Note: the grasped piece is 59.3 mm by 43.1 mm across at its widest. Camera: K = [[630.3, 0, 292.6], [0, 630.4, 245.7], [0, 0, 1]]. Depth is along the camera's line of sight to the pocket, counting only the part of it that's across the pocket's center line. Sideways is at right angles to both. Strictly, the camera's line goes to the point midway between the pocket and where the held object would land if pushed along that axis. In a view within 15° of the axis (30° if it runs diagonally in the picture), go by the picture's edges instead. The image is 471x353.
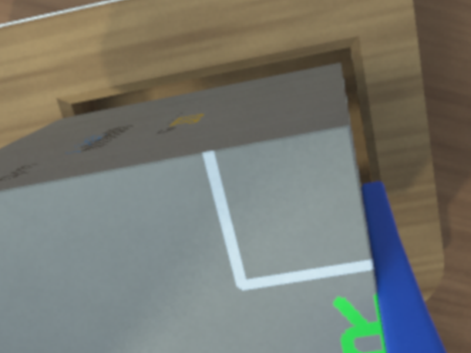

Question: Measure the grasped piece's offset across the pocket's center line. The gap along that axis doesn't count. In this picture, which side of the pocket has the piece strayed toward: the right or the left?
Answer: It has strayed toward the left.
